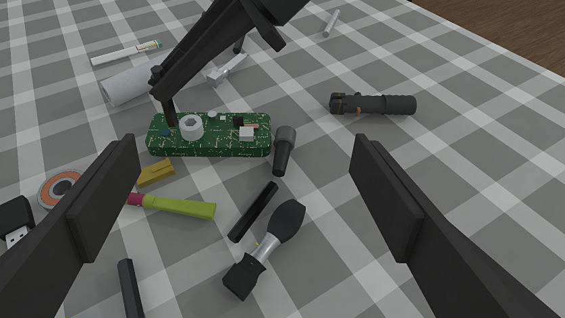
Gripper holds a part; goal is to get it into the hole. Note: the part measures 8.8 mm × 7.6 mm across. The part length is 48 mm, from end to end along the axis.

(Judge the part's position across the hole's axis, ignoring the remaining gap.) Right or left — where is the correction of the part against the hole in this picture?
Right
